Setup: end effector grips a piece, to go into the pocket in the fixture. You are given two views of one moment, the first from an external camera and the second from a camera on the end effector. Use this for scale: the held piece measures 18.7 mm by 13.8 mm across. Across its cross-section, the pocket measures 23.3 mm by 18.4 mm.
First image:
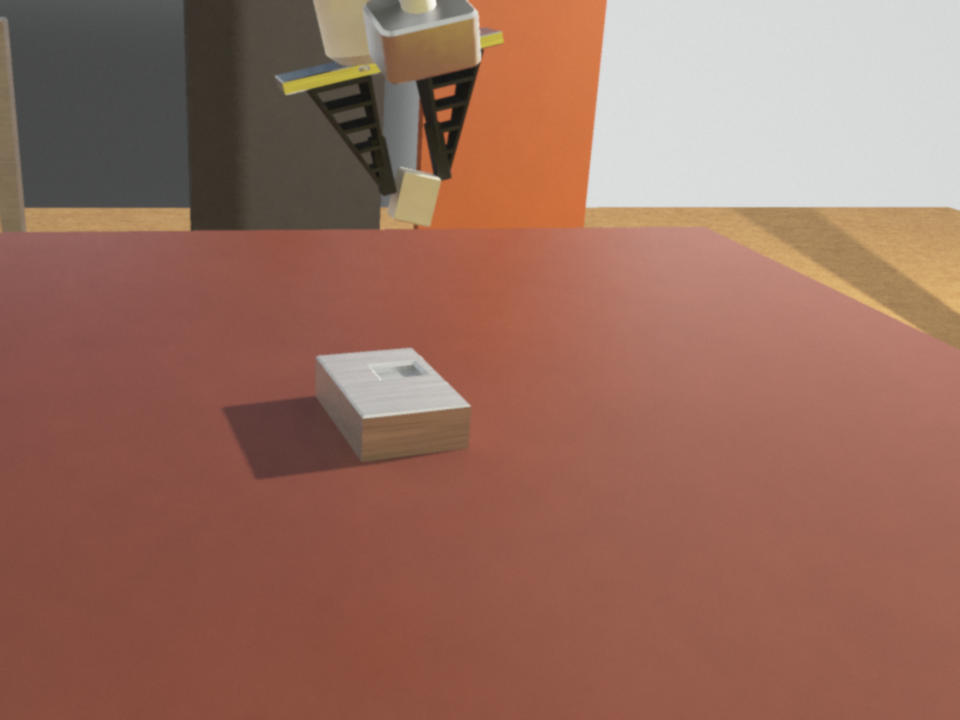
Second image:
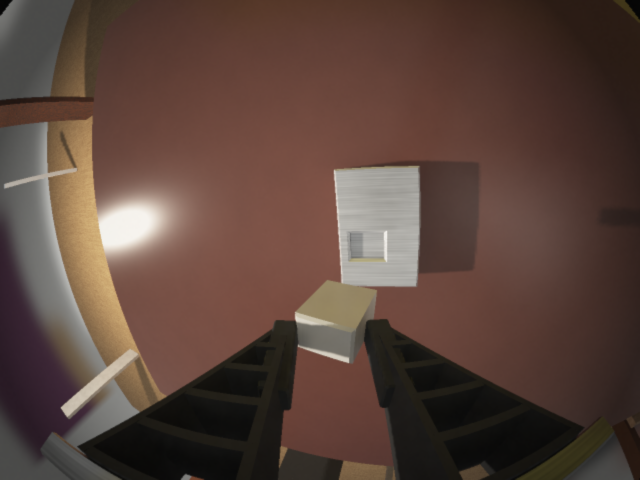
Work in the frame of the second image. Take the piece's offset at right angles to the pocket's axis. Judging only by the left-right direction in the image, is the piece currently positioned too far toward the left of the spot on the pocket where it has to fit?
Yes
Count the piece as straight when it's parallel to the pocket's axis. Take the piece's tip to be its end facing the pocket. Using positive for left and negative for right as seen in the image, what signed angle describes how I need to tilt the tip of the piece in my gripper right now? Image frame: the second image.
11°
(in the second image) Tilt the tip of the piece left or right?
Left
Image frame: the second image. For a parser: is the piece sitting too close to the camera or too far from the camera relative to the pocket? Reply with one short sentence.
It is too close to the camera.
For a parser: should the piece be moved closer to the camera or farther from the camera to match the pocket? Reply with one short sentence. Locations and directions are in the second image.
It should be moved farther from the camera.
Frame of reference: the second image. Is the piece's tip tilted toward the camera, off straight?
Yes.
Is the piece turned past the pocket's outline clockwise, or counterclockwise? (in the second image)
clockwise
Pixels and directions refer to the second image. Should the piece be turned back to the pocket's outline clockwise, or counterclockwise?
counterclockwise
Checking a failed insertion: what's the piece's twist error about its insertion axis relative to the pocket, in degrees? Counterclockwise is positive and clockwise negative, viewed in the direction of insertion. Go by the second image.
-5°
